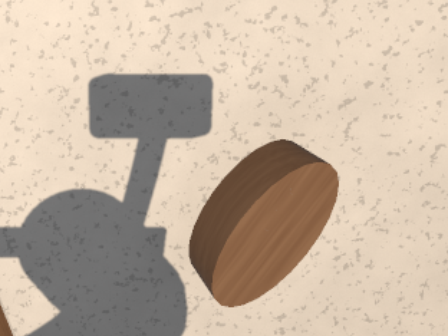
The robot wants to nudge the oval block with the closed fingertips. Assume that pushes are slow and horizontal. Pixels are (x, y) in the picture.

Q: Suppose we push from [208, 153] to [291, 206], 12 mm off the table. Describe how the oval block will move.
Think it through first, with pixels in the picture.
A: In the picture, it goes mostly right.
The center of mass is at [257, 222]. Projected to the push's height, it's at [251, 216].
The push's line passes above the center of mass.
Pushing right, above the center of mass, turns it clockwise.
Answer: It slides, and turns clockwise by about 50° (seen from above).
